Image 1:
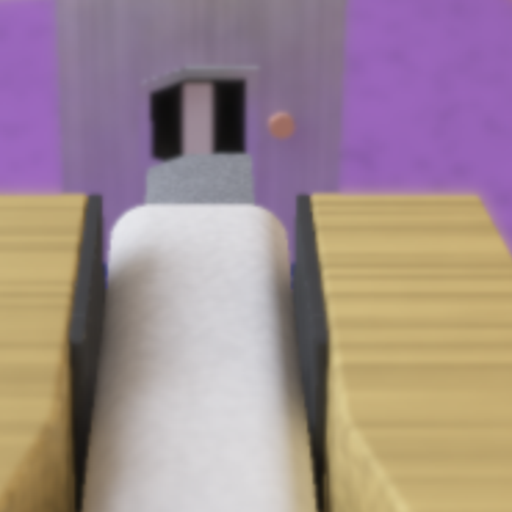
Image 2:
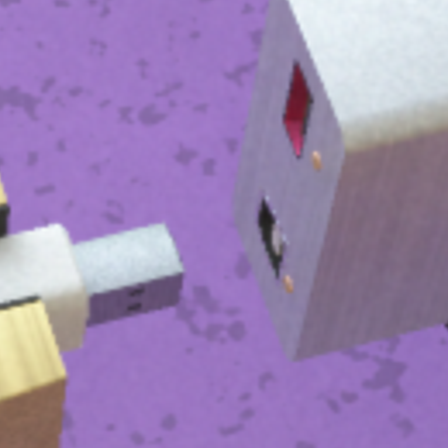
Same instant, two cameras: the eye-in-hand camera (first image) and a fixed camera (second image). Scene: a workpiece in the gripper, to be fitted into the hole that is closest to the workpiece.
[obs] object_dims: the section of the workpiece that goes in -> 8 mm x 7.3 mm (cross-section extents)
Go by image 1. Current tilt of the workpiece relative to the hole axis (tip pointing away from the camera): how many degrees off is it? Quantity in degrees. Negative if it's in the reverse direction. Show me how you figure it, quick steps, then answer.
If it were straight, the workpiece would be seen about 30° from end-on
It's seen about 30° from end-on
Its back end leans 30 - 30 = 0°
Answer: 0
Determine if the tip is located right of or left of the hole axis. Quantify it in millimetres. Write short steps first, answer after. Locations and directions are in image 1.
Tip at (199, 201), hole at (198, 125)
Gap along the axis ≈ 11.9 mm
Pushed straight in, it lands at (199, 126)
Its miss has a component of 0.9 px right
Scale that way ≈ 12.62 px/mm
Offset = 0.9 / 12.62 = 0.1 mm
Answer: 0.1 mm right
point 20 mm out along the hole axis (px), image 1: (198, 261)
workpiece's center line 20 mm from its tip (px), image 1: (199, 372)
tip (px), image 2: (173, 261)
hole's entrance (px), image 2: (270, 235)
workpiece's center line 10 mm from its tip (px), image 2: (89, 281)
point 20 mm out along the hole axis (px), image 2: (105, 276)
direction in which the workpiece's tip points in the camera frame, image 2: [0.96, -0.23, 0.15]
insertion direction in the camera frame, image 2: [0.96, -0.23, 0.15]
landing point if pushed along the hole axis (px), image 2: (270, 236)
